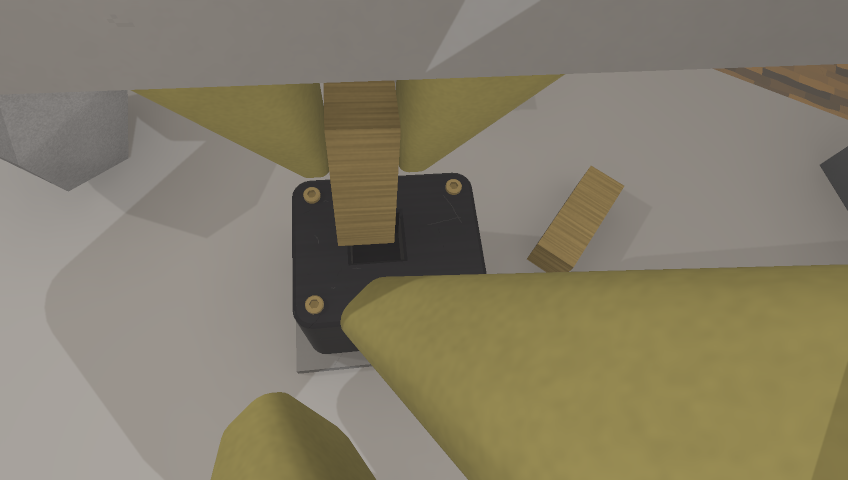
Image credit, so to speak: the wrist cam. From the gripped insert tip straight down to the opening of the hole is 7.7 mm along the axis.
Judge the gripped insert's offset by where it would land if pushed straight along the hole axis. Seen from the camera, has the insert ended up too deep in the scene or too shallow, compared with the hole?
Too deep

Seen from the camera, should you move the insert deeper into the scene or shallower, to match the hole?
Shallower

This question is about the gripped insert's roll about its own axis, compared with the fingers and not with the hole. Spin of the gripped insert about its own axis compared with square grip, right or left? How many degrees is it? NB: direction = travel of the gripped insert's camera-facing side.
0°

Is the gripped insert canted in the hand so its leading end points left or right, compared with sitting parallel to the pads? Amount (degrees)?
2° left

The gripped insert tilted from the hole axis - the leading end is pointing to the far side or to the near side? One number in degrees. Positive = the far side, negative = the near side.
-9

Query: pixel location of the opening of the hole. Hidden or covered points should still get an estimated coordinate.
[376, 236]

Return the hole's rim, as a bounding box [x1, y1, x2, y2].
[348, 211, 404, 262]

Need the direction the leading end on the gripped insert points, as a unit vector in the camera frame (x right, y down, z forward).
[-0.08, 0.54, 0.83]

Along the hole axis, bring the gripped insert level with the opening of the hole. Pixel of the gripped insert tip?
[365, 234]

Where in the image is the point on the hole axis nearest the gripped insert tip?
[375, 223]
